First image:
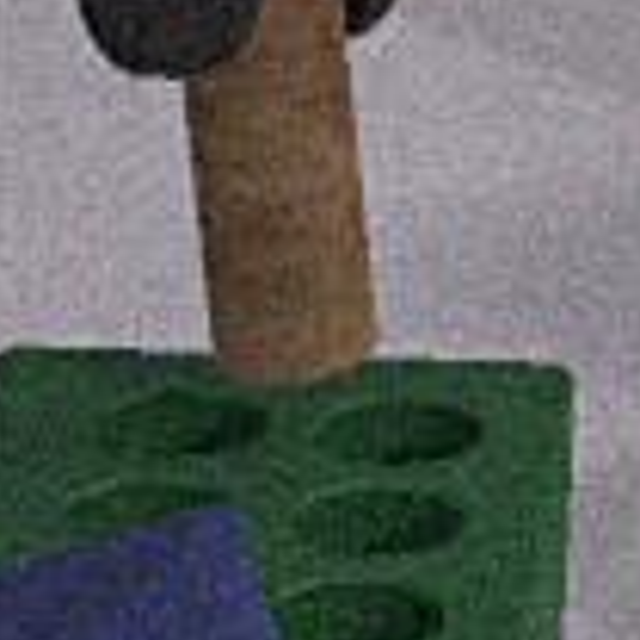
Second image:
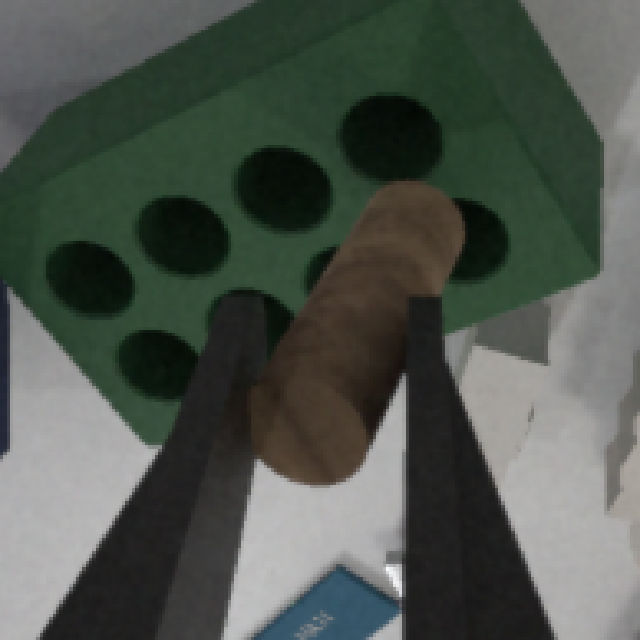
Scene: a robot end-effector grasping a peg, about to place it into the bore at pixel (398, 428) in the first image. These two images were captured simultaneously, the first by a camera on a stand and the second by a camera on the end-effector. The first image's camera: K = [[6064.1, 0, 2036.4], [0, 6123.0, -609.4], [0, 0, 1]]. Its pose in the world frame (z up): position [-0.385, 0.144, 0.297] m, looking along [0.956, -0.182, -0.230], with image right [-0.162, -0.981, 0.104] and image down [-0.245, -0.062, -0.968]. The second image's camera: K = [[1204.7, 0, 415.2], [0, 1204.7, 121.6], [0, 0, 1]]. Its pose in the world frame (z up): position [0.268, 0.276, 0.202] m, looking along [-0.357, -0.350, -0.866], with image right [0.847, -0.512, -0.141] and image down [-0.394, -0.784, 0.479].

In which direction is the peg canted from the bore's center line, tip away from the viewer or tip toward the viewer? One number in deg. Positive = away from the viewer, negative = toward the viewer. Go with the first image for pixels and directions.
3
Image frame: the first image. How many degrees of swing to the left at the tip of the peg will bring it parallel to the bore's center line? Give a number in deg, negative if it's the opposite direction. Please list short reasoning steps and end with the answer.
Tip at [296, 347]
30 mm back along its center line: [265, 67]
If it were straight, that would be at [307, 59]
The difference has a component of 41.8 px to the left
At about 10.62 px/mm, that's 41.8 / 10.62 = 3.9 mm
Its rear end leans asin(3.9 / 30) = 7° that way, so its tip points to the right
Final answer: 7
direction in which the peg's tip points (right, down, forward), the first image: [0.01, 0.95, 0.31]
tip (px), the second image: [414, 226]
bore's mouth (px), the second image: [458, 241]
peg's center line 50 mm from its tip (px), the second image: [304, 429]
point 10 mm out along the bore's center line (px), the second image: [451, 278]
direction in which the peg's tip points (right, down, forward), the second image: [0.26, -0.40, 0.88]
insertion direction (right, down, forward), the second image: [0.14, -0.48, 0.87]
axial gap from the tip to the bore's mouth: 8.7 mm
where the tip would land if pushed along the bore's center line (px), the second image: [421, 196]
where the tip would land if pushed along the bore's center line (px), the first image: [292, 429]
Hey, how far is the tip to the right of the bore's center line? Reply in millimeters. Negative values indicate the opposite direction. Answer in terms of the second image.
-7.4
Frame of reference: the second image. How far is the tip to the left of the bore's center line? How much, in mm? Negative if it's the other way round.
7.4
